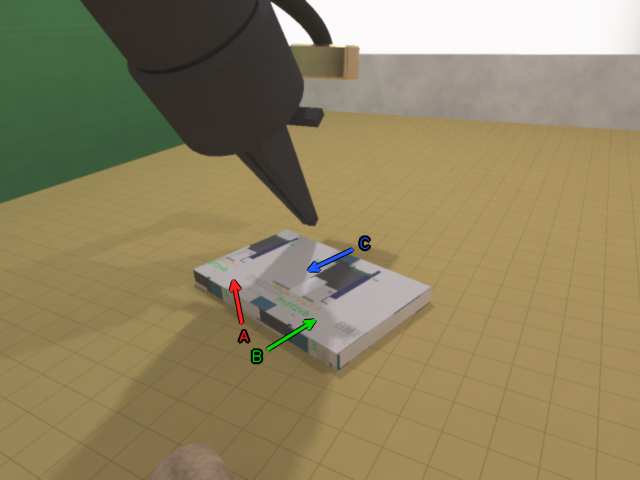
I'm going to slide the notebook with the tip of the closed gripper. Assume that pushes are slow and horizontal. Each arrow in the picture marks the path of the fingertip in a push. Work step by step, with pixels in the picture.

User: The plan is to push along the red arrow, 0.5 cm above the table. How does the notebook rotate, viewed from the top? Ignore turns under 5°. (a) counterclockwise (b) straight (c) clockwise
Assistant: Center of mass: [306, 285]
Path: [241, 322] to [233, 281]
Looking along the push, its line passes 4.6 cm left of the center of mass.
Pushing on the left turns it clockwise.
Answer: c
